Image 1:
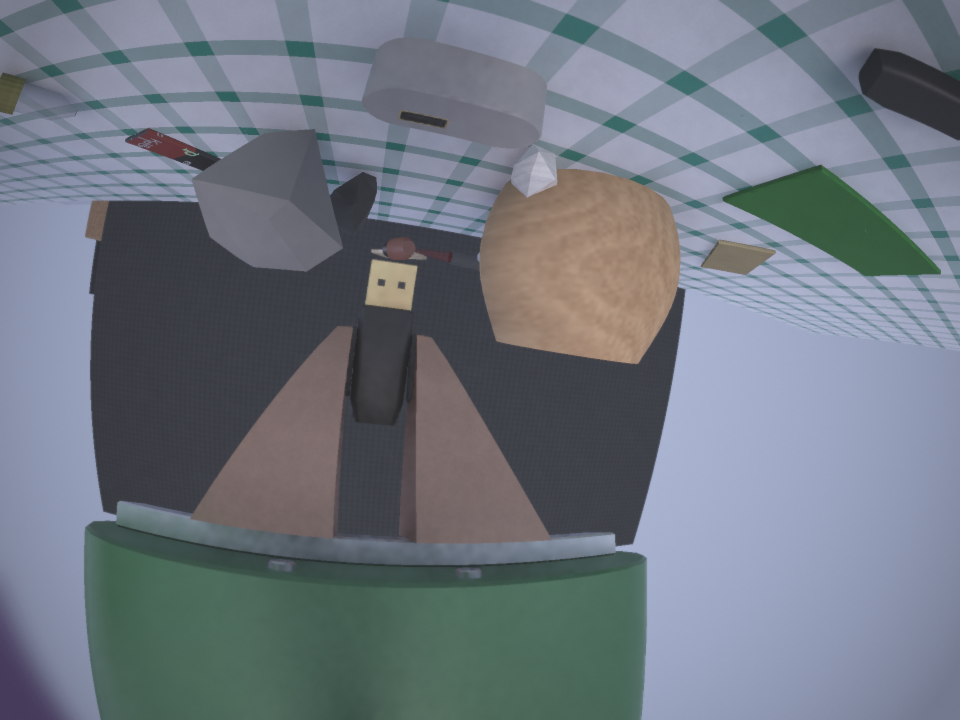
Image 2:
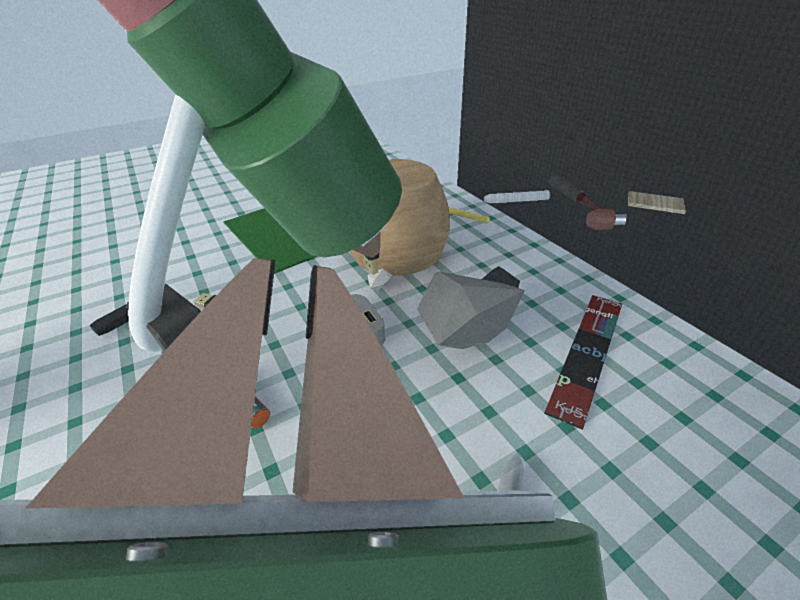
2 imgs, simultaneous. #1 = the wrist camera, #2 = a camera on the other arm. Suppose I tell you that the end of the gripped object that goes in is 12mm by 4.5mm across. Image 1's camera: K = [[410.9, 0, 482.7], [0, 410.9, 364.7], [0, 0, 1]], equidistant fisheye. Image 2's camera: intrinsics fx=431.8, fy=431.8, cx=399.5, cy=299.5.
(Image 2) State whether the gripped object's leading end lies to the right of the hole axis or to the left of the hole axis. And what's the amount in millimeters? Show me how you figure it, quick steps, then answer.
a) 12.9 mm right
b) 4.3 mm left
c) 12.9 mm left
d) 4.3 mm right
Tip at [371, 269], hole at [369, 316]
Gap along the axis ≈ 40.2 mm
Pushed straight in, it lands at [375, 314]
Its miss has a component of 5.8 px to the right
Scale that way ≈ 1.36 px/mm
Offset = 5.8 / 1.36 = 4.3 mm
Answer: d
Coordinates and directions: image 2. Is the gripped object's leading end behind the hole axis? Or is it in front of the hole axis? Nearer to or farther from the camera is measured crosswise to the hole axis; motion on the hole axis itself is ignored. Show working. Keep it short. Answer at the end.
Image 2: tip at [371, 269], hole at [369, 316]
Image 1: tip at [394, 263], hole at [423, 119]
Let g be the gap along the axis, d the offset away from image 2's camera, and s the offset to the right in image 2
s ≈ 4.2 mm
In image 2 it looks 31.4 mm out along the axis: 0.76 g + 0.66 d - 0.01 s = 31.4
In image 1 it looks -0.4 mm across the axis (right is positive): 0.89 d - 0.45 s = -0.4
Solving: g = 39.9 mm, d = 1.7 mm
Answer: Behind
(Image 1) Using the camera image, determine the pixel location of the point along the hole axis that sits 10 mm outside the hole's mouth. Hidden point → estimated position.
[416, 151]
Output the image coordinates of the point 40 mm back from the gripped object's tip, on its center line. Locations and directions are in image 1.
[375, 412]
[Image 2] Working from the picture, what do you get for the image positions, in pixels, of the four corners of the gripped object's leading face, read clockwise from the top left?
[364, 266], [370, 264], [378, 273], [372, 275]
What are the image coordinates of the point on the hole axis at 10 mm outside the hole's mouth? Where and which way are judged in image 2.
[368, 306]
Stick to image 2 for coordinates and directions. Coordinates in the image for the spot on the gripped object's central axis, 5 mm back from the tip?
[371, 263]
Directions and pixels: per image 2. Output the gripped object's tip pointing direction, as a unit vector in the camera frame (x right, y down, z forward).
[0.03, 0.78, 0.63]
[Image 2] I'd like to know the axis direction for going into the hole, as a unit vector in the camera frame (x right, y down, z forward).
[0.03, 0.78, 0.63]
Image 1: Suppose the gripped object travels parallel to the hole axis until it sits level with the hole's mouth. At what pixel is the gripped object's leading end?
[420, 126]
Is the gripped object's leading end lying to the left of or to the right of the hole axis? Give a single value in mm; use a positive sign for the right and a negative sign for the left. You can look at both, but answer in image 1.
-0.4
